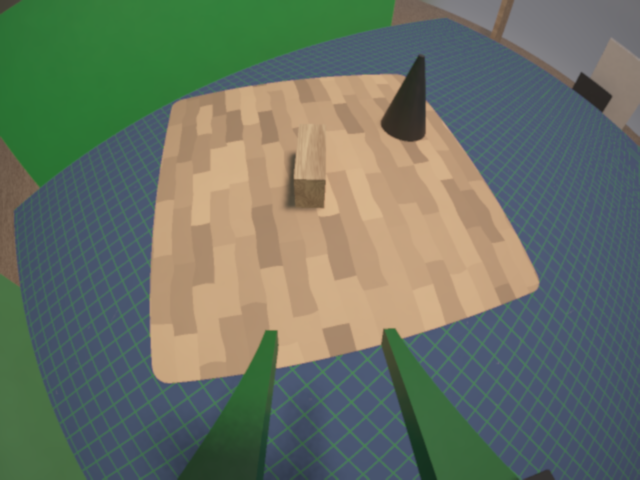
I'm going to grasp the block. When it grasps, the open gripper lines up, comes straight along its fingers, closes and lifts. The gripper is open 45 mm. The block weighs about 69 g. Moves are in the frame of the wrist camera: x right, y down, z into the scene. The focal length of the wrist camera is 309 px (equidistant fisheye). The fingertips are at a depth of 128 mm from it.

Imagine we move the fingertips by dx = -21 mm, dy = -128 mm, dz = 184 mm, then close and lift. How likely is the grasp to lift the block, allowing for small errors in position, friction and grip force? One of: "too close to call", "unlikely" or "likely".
too close to call

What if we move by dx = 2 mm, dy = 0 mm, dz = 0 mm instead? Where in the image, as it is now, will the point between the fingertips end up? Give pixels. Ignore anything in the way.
(335, 337)

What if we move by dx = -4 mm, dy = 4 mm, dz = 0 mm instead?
(321, 347)
